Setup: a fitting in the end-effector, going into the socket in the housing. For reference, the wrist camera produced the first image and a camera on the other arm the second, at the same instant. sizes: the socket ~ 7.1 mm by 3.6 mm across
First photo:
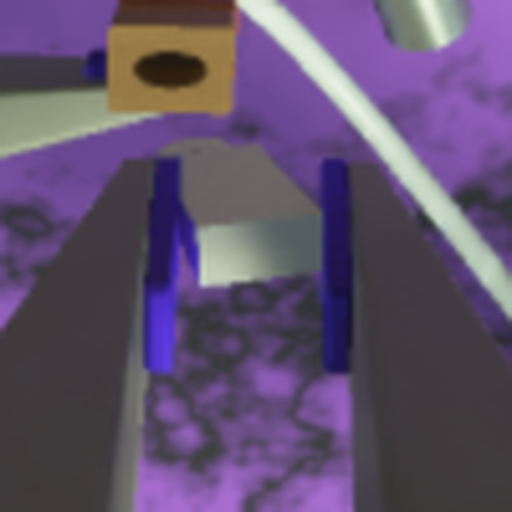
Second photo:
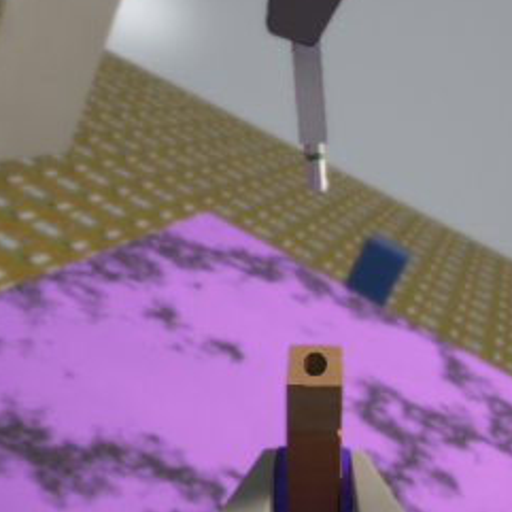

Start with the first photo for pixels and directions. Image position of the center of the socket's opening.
[170, 70]

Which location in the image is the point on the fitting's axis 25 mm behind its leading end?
[251, 233]

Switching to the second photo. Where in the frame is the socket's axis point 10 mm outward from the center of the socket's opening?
[316, 303]

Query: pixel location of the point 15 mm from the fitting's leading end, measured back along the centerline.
[308, 80]

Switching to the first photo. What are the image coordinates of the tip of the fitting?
[194, 154]

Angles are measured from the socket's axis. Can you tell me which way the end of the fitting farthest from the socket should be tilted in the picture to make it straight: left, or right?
Left

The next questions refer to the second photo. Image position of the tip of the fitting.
[316, 189]

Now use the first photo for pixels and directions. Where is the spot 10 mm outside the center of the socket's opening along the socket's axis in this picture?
[164, 99]

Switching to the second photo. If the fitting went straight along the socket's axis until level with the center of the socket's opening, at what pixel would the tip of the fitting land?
[313, 353]

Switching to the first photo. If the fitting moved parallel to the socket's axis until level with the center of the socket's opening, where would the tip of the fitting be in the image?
[204, 68]

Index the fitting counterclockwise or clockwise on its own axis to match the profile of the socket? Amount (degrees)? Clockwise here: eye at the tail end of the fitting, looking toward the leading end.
clockwise, 4°

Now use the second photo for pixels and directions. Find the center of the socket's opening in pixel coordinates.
[314, 363]

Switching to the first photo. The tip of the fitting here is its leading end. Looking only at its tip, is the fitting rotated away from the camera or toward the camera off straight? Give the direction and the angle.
Away from the camera, 7°

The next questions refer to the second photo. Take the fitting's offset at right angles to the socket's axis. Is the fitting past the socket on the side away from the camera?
Yes

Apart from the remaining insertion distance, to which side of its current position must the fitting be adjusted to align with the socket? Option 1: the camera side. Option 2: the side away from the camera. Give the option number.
1

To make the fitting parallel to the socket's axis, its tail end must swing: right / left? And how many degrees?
right, 5°

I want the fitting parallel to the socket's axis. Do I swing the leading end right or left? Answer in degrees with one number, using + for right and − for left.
-5
